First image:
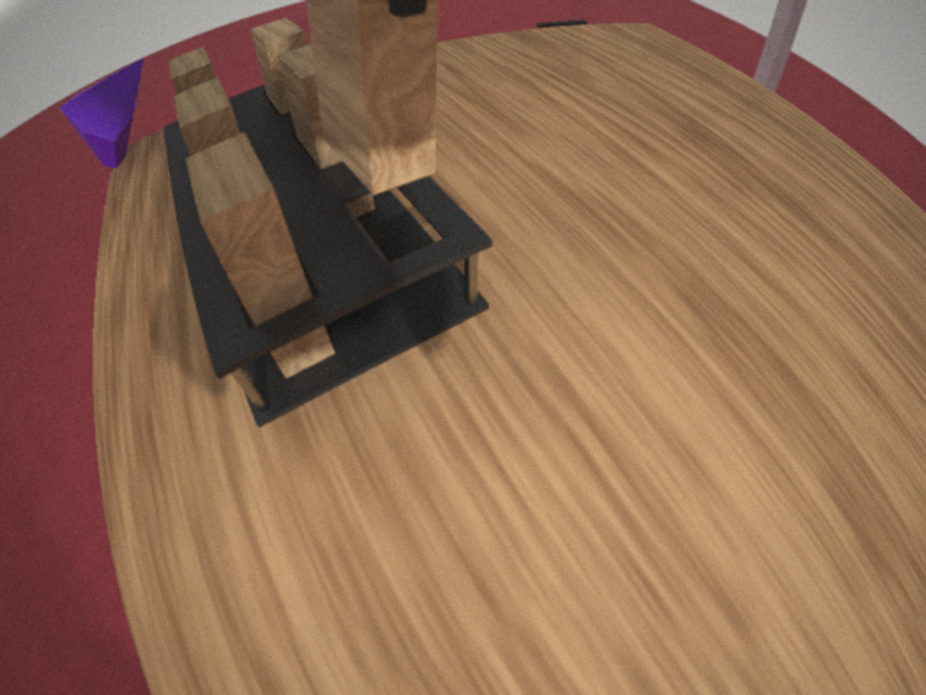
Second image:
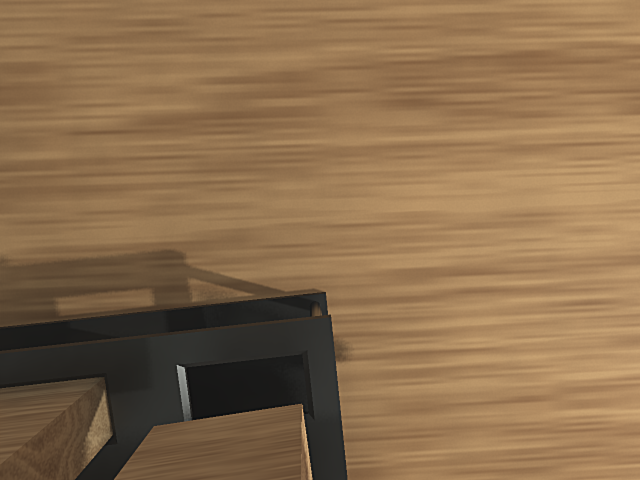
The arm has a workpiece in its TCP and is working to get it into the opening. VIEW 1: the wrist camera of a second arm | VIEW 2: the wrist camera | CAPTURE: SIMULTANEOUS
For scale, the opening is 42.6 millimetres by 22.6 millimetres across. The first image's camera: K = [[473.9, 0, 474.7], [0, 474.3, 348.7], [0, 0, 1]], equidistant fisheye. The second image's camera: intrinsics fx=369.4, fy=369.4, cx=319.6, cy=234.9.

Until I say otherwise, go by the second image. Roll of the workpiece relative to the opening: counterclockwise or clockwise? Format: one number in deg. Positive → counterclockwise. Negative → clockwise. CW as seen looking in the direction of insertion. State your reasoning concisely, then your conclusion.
Across its tip, its midline runs from (159, 463) to (307, 440)
Matched to the opening, that would run from (159, 461) to (307, 442)
So it's rolled about 2° counterclockwise
Final answer: +2
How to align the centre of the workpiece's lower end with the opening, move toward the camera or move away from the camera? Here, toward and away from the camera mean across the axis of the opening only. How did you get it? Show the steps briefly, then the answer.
The second image: tip at (234, 452), opening at (246, 393)
The first image: tip at (375, 155), opening at (390, 214)
Let g be the gap along the axis, d the offset away from the second image's camera, and s the offset to the right in the second image
s ≈ 1.7 mm
In the second image it looks 15.4 mm out along the axis: 0.48 g + 0.88 d - 0.01 s = 15.4
In the first image it looks 21.2 mm out along the axis: 0.78 g + 0.03 d - 0.63 s = 21.2
Solving: g = 28.5 mm, d = 2.0 mm
Final answer: Toward
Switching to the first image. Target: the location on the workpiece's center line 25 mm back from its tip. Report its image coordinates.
(370, 88)
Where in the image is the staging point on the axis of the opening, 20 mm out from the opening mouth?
(384, 171)
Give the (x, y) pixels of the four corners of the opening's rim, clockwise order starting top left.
(343, 197), (392, 178), (444, 234), (388, 258)
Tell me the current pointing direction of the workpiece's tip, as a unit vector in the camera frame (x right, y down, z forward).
[-0.06, 0.57, 0.82]
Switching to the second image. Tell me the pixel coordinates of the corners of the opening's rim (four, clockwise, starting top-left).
(183, 369), (302, 356), (308, 416), (191, 430)
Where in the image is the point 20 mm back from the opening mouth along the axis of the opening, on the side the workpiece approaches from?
(236, 426)
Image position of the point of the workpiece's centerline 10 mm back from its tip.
(226, 476)
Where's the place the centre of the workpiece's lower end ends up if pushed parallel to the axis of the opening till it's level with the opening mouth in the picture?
(249, 399)
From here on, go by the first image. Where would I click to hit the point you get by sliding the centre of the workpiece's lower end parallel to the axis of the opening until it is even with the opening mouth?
(385, 218)
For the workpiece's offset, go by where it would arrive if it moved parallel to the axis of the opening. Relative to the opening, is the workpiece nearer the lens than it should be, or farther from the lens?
Nearer
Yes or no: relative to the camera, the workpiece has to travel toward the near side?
No
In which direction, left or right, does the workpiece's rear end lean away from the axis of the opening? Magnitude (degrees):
3° right
